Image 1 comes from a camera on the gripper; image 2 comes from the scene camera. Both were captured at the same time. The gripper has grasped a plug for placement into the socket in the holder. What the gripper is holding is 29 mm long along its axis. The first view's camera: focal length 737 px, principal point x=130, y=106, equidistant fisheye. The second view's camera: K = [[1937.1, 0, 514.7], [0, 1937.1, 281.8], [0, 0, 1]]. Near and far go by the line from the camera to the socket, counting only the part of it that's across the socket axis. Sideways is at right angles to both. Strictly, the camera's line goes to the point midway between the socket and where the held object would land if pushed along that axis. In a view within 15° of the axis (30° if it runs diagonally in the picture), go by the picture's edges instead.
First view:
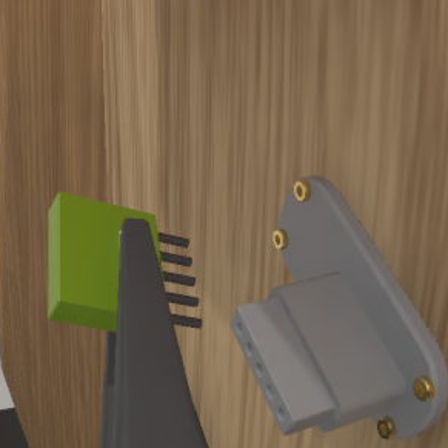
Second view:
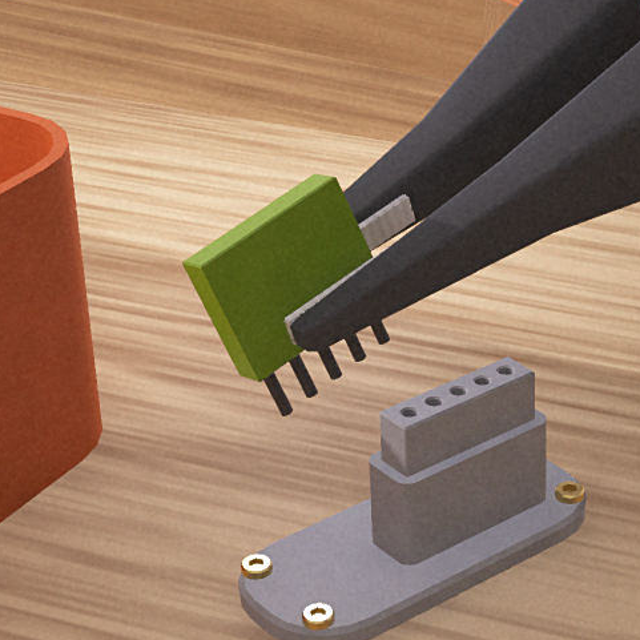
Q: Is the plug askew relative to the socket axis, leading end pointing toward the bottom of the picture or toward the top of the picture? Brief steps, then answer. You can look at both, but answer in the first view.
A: Leading end at x=193, y=281
20 mm back along its center line: x=99, y=262
If it were straight, that would be at x=97, y=300
The difference has a component of 36.0 px toward the top of the picture
At about 5.21 px/mm, that's 36.0 / 5.21 = 6.9 mm
Its tail end leans asin(6.9 / 20) = 20° that way, so its leading end points toward the bottom of the picture
=> down
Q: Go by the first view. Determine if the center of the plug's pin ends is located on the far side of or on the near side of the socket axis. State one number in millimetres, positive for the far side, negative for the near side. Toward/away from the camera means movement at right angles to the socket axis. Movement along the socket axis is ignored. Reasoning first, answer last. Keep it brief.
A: The first view: leading end at x=193, y=281, socket at x=259, y=370
The second view: leading end at x=336, y=376, socket at x=458, y=390
Let g be the gap along the axis, d the offset away from the first view's camera, and s the offset downward in the first view
s ≈ -20.3 mm
In the first view it looks 8.0 mm out along the axis: 0.9 g + 0.43 d + 0.03 s = 8.0
In the second view it looks 2.6 mm out along the axis: 0.86 g - 0.51 d + 0.1 s = 2.6
Solving: g = 7.7 mm, d = 3.9 mm
=> 3.9
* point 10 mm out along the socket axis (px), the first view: x=213, y=382
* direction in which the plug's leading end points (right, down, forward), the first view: [0.92, 0.27, 0.30]
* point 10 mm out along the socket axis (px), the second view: x=457, y=337
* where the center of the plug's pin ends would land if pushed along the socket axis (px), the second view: x=338, y=417
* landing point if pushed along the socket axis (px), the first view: x=228, y=274
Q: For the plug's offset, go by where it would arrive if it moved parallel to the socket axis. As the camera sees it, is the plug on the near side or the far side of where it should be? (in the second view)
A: the near side
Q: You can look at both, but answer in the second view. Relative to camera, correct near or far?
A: Far
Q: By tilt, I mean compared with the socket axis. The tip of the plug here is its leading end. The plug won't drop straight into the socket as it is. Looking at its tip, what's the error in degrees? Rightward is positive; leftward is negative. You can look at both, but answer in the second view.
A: +21°
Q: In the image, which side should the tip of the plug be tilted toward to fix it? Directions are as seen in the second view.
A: Left
